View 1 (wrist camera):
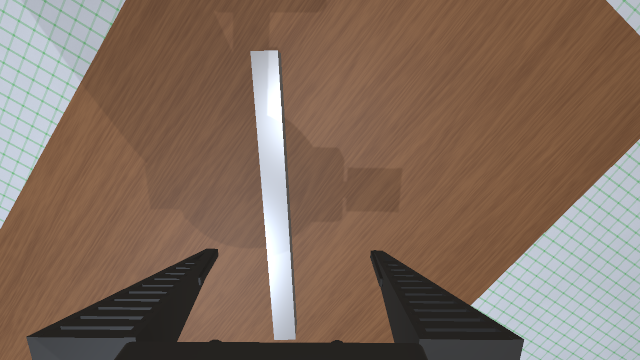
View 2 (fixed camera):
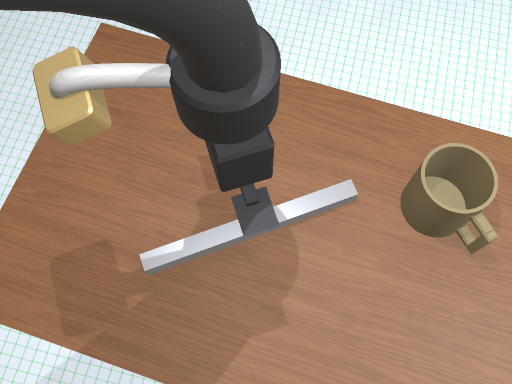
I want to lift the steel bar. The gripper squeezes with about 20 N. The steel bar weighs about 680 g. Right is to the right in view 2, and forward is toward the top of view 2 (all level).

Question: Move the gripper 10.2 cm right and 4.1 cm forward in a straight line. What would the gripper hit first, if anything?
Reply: Nothing
